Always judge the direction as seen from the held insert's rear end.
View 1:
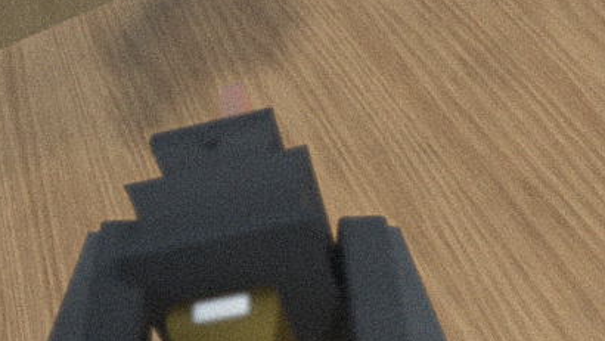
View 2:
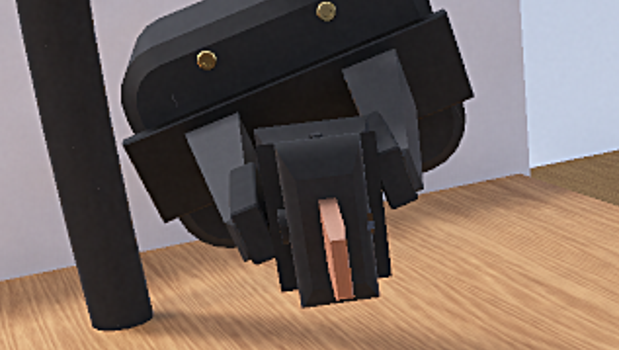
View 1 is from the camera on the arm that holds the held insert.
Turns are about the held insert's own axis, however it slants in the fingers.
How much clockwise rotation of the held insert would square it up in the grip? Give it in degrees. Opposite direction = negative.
15
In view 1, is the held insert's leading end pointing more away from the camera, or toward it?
away
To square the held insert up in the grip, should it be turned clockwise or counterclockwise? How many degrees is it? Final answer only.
15° clockwise
